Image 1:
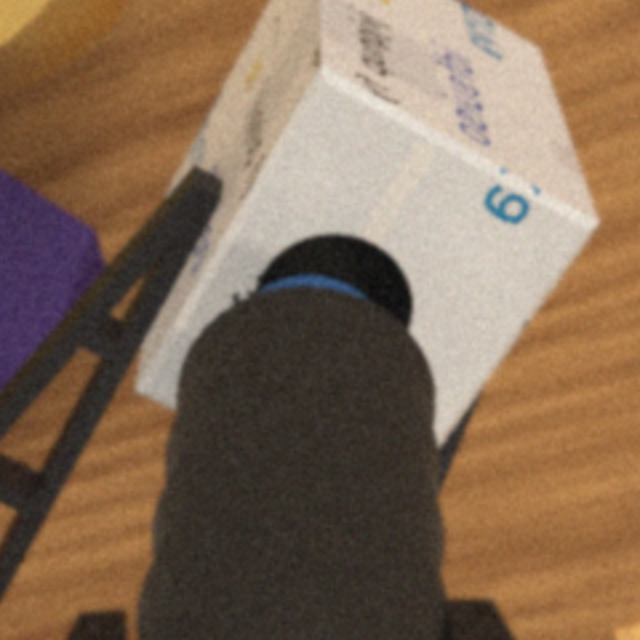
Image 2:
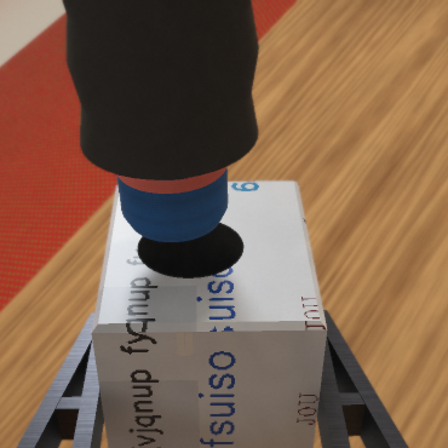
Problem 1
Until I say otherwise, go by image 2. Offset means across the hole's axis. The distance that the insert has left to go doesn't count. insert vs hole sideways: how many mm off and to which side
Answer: 2.3 mm, left

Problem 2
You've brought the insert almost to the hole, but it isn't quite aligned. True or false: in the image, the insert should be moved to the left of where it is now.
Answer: False

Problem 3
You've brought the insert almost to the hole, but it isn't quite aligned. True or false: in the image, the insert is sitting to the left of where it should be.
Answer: True

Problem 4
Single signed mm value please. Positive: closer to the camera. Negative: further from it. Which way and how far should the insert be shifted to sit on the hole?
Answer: -1.4

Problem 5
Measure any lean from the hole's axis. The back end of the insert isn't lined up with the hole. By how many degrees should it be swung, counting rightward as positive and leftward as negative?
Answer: +2°
